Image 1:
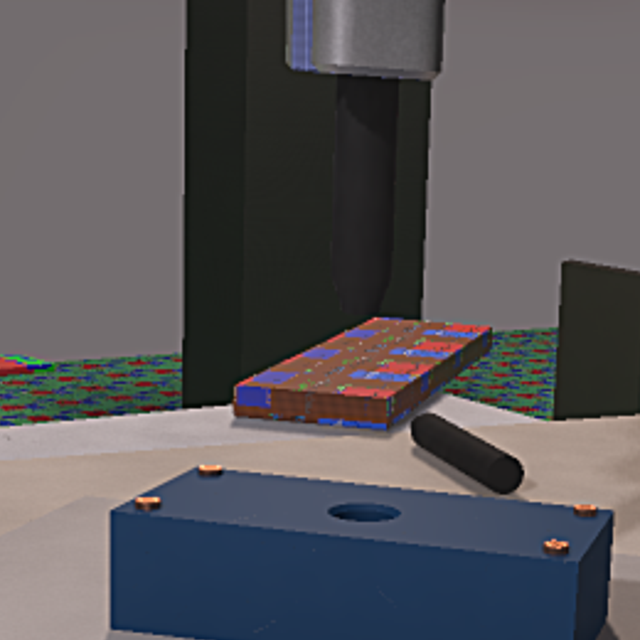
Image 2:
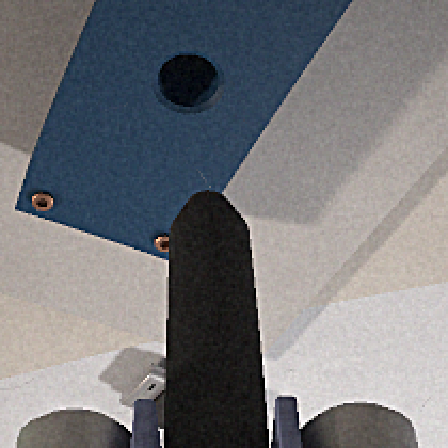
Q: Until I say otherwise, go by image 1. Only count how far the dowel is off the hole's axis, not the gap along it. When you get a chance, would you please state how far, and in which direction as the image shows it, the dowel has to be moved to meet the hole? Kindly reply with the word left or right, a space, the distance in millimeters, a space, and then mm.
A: right 2 mm
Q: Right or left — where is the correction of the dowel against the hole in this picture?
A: Right
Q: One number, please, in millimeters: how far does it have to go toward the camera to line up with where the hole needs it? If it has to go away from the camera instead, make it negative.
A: -3 mm
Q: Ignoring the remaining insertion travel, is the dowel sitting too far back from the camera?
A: No.
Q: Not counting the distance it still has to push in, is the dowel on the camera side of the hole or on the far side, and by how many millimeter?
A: On the camera side, 3 mm.
